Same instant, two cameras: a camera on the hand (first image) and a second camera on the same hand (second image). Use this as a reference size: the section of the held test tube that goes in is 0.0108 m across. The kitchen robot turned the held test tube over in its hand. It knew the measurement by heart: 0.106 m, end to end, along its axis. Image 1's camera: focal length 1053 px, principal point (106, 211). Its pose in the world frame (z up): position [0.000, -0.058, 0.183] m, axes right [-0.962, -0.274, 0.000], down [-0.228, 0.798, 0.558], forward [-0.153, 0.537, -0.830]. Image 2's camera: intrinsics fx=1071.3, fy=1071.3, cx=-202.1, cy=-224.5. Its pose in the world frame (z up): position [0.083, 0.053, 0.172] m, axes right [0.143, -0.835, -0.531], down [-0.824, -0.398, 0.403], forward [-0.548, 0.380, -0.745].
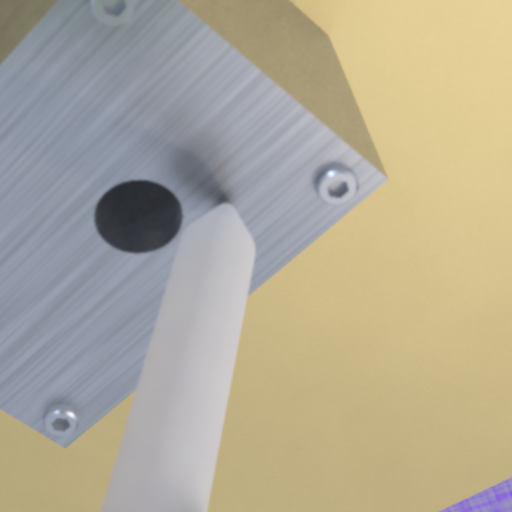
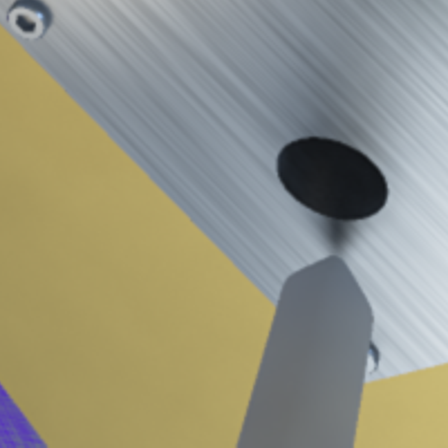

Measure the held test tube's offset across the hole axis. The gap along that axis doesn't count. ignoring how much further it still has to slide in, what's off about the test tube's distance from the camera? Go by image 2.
it's too far
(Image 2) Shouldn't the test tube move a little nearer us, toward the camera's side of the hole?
Yes
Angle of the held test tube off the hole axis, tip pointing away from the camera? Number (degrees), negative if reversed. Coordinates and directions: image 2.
12.9
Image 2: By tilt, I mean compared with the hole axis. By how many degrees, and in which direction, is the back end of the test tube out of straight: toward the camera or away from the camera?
12.9°, toward the camera
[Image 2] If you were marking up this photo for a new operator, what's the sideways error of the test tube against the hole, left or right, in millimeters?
Right, 2.8 mm
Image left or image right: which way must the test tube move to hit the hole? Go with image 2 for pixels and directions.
Image left
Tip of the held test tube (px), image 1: (226, 210)
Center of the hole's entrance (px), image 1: (138, 217)
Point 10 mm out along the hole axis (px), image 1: (140, 256)
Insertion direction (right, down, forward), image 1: [0.00, -0.56, 0.83]
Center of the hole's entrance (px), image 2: (330, 179)
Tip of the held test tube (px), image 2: (336, 264)
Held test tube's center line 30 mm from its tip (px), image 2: (302, 415)
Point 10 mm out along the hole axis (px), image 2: (318, 233)
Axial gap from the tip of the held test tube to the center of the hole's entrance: 1.6 mm
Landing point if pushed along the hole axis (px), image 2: (337, 255)
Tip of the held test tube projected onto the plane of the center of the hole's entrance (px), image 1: (225, 204)
